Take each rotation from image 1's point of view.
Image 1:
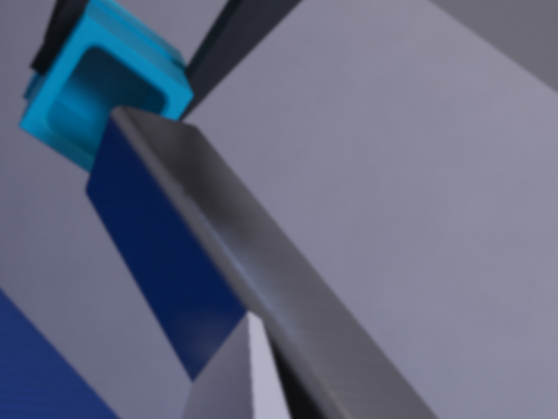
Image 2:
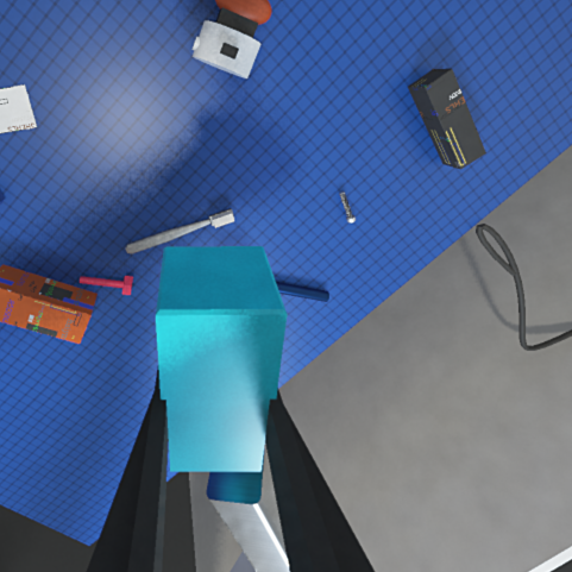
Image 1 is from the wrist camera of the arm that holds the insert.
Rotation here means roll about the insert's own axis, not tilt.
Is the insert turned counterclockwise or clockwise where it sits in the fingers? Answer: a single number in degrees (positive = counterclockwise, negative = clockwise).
+15
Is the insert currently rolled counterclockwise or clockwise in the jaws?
Counterclockwise
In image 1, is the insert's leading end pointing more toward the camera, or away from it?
Away
